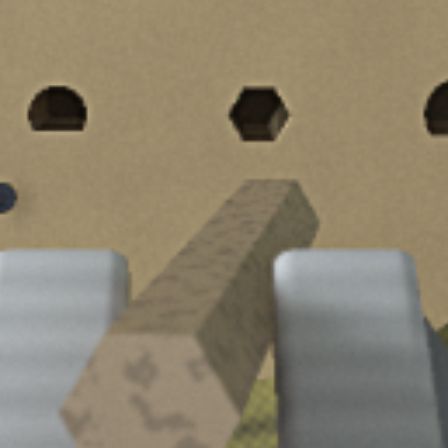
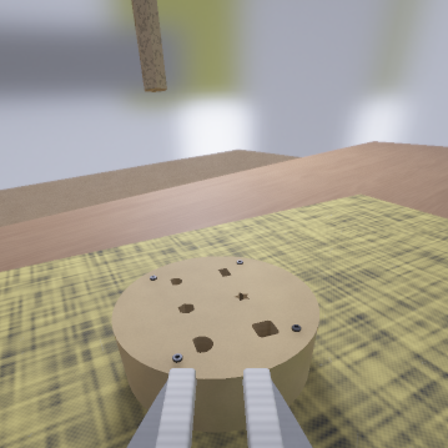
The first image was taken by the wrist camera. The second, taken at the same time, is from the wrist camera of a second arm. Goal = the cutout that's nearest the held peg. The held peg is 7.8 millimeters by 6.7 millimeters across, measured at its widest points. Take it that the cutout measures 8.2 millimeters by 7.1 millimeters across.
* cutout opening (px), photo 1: [259, 114]
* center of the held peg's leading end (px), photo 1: [271, 221]
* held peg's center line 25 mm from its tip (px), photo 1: [237, 275]
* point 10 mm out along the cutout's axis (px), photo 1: [262, 121]
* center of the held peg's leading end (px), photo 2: [155, 90]
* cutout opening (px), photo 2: [186, 308]
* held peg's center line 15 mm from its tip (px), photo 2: [147, 29]
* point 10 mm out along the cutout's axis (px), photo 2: [184, 290]
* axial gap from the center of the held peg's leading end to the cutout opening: 85.2 mm
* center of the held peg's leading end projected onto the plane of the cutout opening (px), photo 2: [181, 306]
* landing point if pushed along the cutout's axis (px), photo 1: [243, 128]
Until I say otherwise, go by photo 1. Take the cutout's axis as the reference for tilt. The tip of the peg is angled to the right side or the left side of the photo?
It is angled to the right side.
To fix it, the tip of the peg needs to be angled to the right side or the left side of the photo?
It needs to be angled to the left side.
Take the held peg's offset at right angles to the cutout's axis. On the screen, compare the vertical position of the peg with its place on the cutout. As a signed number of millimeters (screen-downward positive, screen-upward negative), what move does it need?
-1.8 mm
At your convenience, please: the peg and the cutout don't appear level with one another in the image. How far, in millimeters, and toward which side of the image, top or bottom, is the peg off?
Toward the bottom, 1.8 mm
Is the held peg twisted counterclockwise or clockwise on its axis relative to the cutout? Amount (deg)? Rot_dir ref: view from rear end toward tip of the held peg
0°
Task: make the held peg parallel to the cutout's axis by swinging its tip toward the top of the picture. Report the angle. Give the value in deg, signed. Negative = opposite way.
0
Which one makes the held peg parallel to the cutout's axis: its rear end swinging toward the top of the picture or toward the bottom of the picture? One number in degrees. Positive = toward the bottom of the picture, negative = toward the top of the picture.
0
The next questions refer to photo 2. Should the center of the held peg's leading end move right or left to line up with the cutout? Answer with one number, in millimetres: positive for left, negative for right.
-2.1
